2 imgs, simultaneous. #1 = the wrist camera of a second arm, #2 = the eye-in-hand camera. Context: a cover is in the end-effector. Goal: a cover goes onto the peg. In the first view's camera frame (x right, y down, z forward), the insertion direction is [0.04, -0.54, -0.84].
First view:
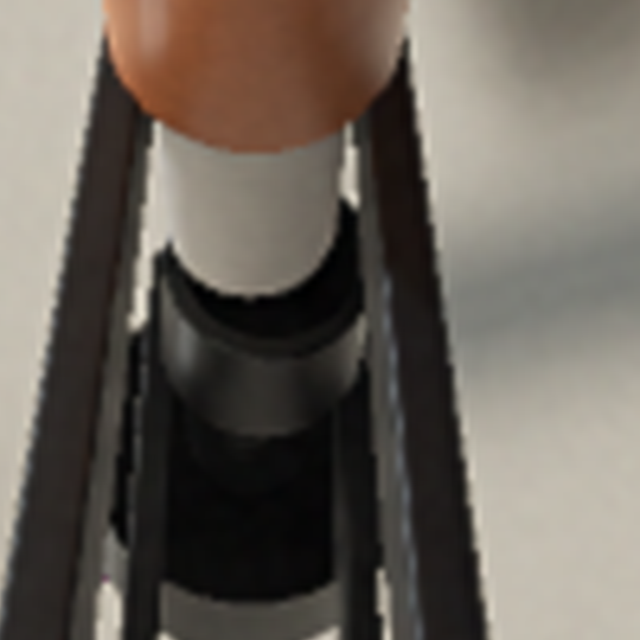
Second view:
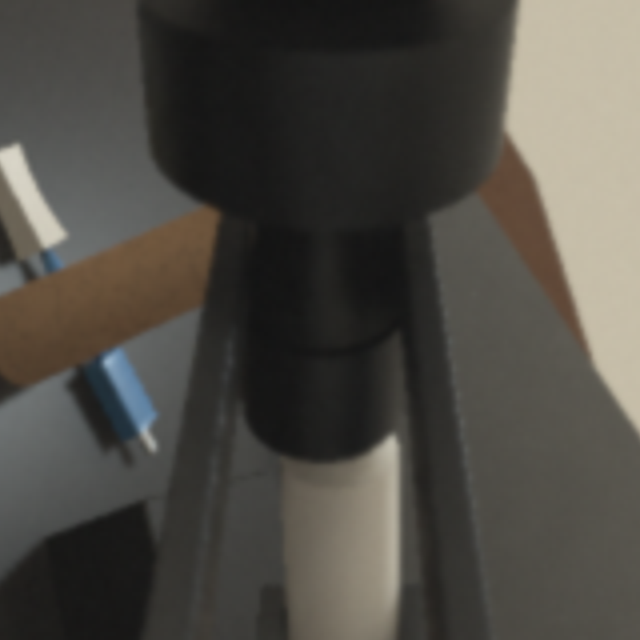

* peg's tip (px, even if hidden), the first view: [251, 221]
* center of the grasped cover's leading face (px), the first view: [270, 258]
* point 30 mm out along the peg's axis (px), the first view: [249, 333]
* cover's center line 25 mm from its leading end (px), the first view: [255, 387]
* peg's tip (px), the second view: [338, 435]
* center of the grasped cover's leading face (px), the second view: [322, 402]
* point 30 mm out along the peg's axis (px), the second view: [333, 200]
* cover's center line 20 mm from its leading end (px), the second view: [324, 260]
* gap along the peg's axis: 5 mm
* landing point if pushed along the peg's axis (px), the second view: [323, 441]
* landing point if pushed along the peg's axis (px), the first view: [272, 235]
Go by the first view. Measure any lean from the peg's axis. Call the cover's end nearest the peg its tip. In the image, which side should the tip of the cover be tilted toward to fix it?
Left
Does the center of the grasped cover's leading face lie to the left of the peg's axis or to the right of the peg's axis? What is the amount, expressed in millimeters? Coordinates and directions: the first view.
2 mm right
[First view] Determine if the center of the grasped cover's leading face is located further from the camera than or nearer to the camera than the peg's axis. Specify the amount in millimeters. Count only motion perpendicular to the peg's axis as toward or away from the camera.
1 mm nearer
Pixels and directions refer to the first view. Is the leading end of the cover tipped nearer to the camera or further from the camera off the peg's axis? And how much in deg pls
10° further
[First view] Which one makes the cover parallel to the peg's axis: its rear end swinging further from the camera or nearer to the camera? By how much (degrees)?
10° further
